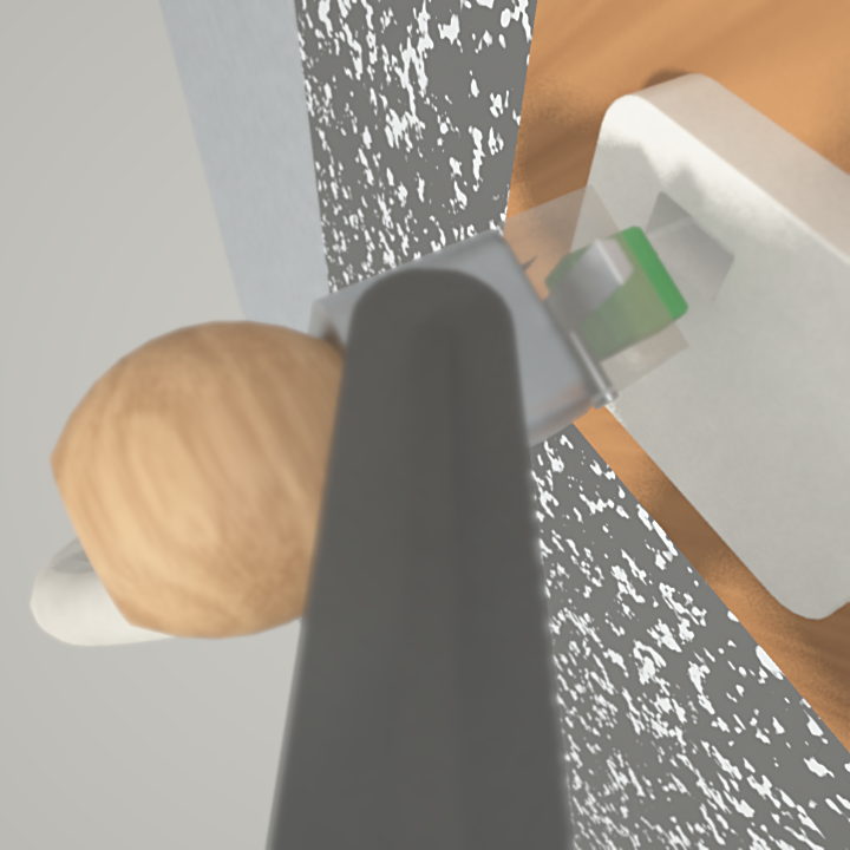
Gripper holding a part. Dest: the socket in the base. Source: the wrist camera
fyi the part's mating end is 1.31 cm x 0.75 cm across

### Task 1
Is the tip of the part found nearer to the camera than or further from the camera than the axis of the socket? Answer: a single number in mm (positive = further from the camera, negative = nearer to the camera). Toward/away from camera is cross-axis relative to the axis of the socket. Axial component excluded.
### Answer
3.8
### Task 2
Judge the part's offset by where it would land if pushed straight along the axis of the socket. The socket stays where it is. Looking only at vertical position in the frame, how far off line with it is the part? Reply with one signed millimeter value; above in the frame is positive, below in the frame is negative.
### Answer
-2.0 mm
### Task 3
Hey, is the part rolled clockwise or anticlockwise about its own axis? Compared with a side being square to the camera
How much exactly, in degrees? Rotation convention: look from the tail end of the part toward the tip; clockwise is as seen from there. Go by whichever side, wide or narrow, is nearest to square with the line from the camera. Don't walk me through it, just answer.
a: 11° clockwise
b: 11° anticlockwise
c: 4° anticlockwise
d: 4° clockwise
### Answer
b
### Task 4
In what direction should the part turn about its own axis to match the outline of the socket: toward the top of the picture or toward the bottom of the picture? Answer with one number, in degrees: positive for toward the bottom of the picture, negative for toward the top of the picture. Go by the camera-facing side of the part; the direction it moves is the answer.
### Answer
-22
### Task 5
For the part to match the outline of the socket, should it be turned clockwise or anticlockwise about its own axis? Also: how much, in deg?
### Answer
Anticlockwise, 22°
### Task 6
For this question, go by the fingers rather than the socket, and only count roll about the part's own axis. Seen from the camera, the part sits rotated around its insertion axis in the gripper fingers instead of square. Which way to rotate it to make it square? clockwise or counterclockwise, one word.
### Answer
counterclockwise
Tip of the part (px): (650, 278)
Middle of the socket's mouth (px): (686, 246)
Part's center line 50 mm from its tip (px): (301, 442)
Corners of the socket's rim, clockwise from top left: (660, 188), (737, 254), (712, 303), (642, 238)
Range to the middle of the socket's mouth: 10.0 cm
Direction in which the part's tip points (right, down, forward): [0.86, -0.42, 0.30]
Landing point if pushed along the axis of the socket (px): (673, 268)
